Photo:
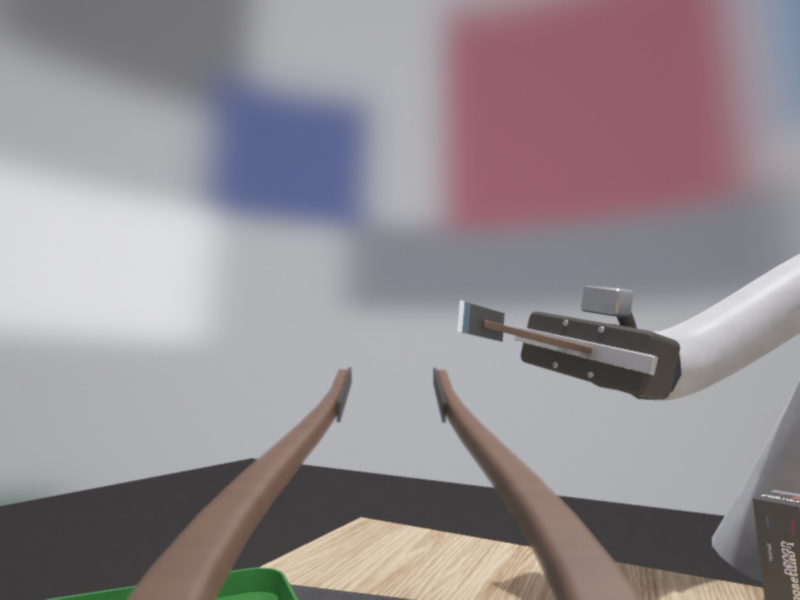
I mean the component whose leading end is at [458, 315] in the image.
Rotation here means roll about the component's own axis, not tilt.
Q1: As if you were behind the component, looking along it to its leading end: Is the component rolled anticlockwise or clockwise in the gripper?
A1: clockwise
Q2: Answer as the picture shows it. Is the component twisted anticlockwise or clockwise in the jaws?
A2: anticlockwise
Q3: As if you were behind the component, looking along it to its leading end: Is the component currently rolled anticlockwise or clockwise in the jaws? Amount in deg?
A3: clockwise, 12°
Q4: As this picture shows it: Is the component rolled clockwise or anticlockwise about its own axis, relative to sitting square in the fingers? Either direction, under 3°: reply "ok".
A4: anticlockwise
